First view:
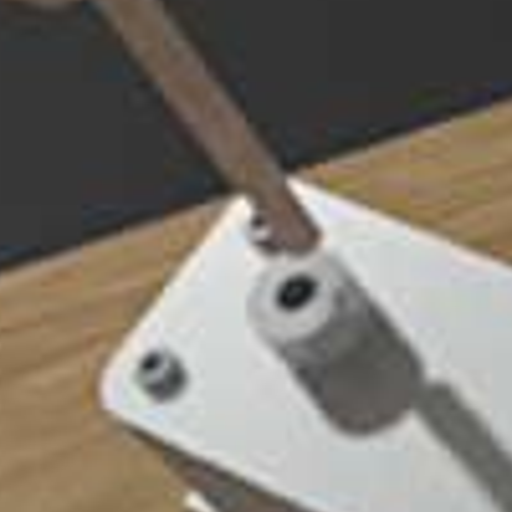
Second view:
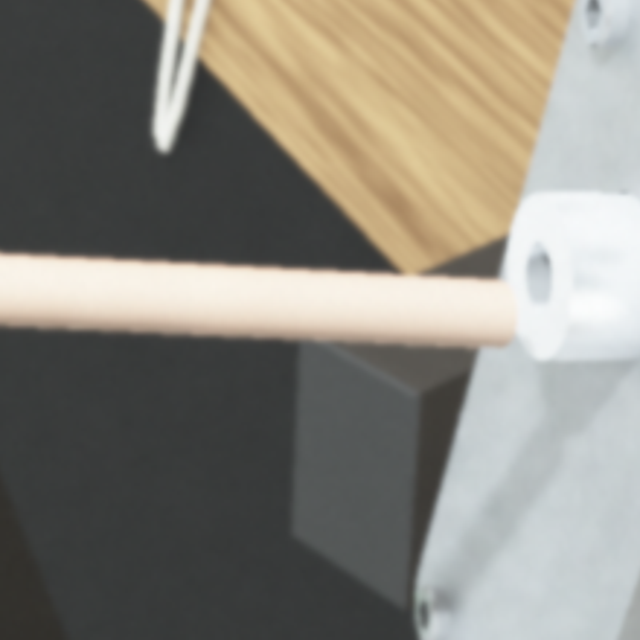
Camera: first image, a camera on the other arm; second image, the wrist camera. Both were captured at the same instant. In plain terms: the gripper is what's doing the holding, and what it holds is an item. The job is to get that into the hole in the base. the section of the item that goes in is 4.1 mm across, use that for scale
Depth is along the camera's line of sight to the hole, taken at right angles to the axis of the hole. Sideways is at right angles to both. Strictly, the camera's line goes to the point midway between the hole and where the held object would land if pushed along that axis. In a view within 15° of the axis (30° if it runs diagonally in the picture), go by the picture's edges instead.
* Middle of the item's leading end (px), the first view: (304, 242)
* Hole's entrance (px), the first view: (296, 292)
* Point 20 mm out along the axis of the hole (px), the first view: (196, 172)
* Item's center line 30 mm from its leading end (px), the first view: (139, 18)
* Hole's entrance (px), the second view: (538, 276)
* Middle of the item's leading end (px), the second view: (500, 314)
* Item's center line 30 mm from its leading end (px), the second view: (23, 291)
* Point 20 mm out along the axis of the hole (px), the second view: (216, 274)
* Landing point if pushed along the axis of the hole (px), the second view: (557, 315)
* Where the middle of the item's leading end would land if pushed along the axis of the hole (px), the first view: (320, 261)
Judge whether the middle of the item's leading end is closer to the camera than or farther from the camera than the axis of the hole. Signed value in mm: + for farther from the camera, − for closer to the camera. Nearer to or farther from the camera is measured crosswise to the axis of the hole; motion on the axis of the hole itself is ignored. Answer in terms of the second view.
-2.7
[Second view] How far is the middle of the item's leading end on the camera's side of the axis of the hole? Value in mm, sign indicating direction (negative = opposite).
2.7
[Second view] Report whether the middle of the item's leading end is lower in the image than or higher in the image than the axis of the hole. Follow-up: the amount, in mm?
Lower, 2.4 mm
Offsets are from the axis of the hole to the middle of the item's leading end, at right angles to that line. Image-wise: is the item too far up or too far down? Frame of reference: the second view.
Too far down
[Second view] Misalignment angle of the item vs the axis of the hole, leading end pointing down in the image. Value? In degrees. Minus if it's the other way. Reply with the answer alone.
2
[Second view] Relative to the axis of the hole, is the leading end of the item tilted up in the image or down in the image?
Down
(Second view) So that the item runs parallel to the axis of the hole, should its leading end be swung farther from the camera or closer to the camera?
Closer
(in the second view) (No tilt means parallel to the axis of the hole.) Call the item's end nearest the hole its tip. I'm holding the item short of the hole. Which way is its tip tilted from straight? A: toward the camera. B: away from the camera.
B
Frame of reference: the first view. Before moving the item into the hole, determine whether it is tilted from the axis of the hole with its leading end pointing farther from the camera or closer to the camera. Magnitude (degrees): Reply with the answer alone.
Closer, 8°
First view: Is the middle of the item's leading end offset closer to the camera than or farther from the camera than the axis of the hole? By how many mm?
Farther, 1.2 mm
